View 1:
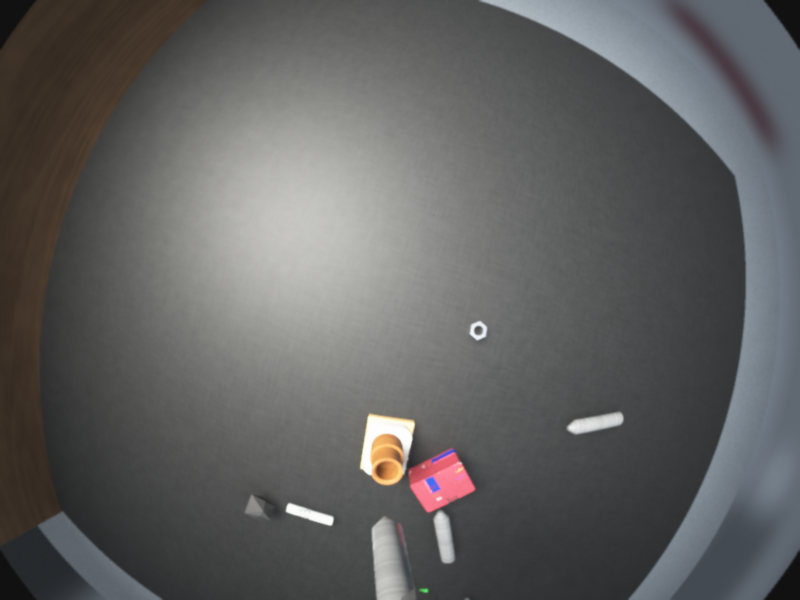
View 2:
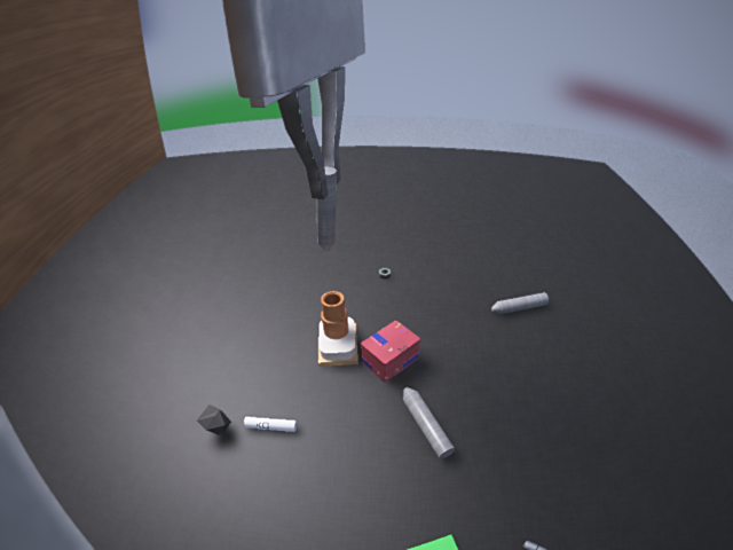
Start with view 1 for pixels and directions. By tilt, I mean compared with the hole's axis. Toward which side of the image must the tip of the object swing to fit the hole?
Right
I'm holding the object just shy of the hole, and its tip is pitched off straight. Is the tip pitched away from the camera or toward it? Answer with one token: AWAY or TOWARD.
TOWARD
